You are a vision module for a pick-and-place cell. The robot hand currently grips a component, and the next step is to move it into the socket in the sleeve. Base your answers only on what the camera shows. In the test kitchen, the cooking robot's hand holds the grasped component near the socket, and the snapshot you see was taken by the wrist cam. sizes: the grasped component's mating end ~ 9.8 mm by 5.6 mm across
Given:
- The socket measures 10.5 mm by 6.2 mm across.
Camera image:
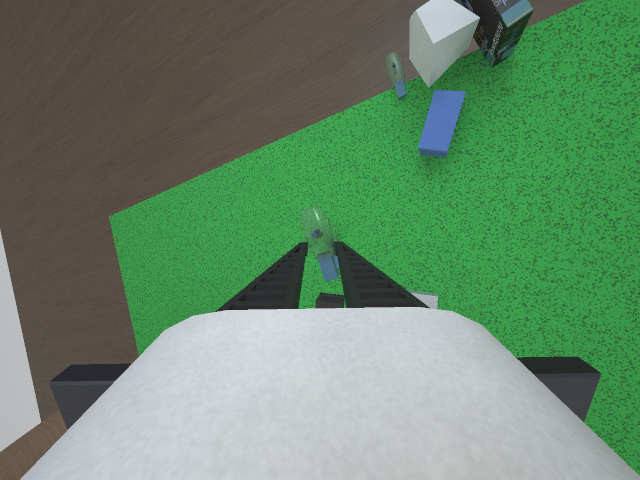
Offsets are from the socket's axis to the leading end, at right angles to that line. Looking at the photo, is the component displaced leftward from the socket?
No
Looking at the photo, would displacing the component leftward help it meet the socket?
Yes
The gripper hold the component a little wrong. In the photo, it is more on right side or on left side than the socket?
Right side
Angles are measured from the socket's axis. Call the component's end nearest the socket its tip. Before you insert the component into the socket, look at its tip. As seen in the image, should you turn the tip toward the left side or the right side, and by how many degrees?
The left side, 16 degrees
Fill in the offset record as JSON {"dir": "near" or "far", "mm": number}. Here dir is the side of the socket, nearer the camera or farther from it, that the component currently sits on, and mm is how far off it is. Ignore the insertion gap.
{"dir": "far", "mm": 7}
